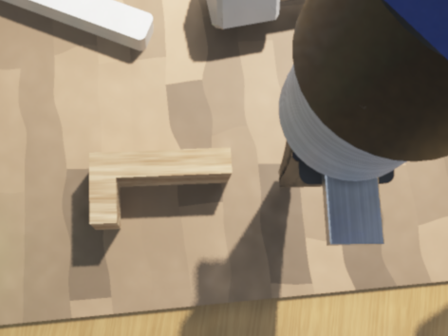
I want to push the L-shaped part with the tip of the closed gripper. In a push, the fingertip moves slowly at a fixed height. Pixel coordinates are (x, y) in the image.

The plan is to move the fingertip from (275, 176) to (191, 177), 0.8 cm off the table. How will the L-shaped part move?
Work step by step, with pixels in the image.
In the image, it goes mostly left.
The center of mass is at (147, 176).
The push's line passes through the center of mass.
Pushing left, through the center of mass, slides it with almost no turn.
Answer: It slides along with almost no turn.
